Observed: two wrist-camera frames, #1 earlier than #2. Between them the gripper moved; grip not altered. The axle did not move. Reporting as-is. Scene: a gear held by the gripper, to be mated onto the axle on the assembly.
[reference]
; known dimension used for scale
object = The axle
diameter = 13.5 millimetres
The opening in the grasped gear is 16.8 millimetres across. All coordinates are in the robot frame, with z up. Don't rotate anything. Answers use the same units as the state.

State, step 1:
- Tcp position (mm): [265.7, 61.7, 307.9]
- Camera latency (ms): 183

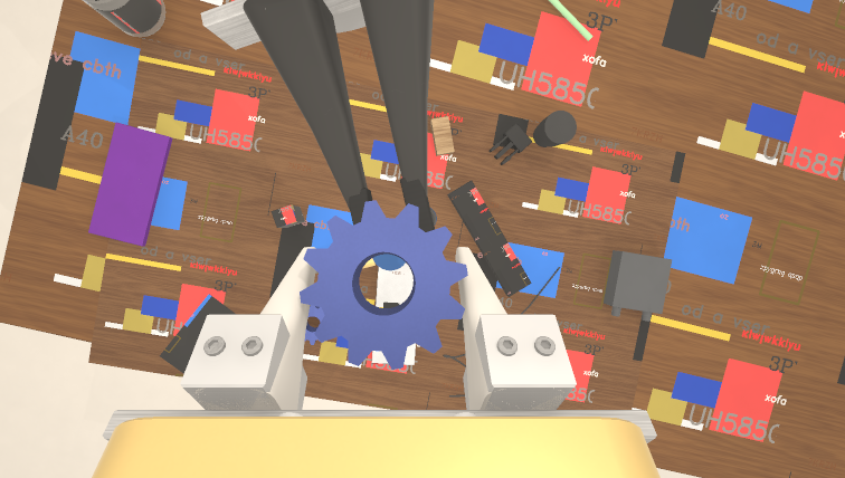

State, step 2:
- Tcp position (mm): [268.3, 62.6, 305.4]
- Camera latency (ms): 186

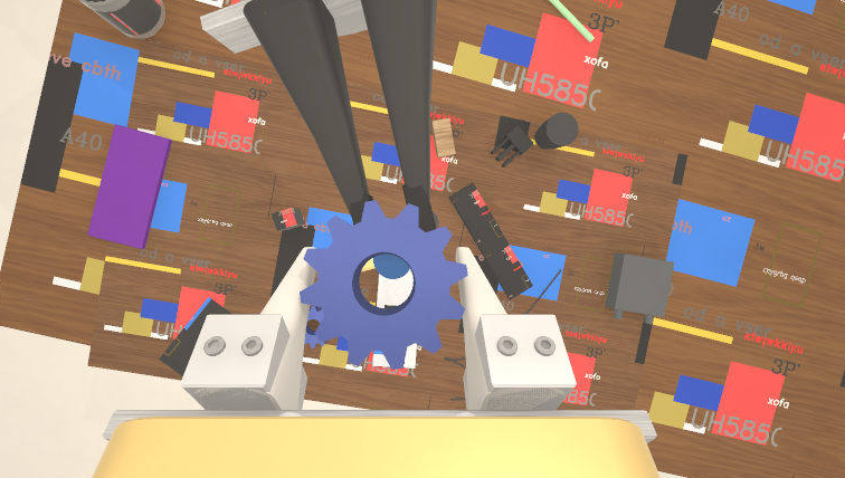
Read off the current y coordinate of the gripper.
62.6
